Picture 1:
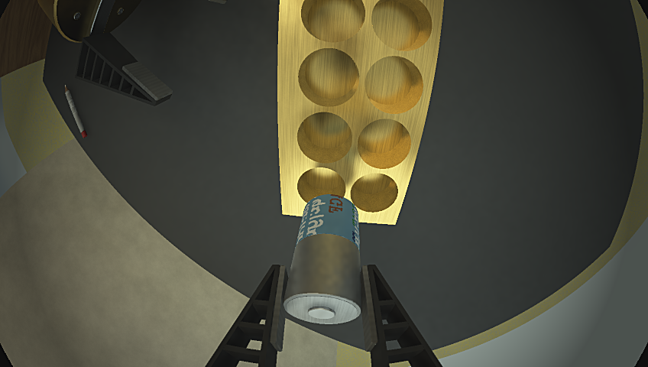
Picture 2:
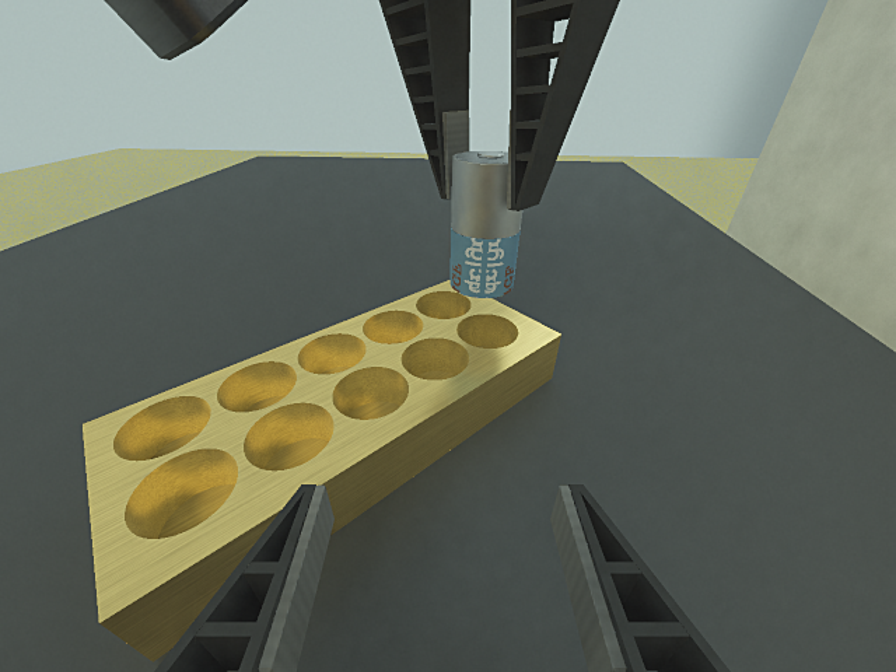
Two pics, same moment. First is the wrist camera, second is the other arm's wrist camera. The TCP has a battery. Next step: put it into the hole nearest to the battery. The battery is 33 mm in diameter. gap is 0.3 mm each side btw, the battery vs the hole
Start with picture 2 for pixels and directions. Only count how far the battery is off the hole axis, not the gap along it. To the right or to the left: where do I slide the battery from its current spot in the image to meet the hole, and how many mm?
To the right, 4.9 mm
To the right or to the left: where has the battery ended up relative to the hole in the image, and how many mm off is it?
To the left, 4.9 mm
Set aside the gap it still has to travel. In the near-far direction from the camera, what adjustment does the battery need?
Move it nearer the camera.
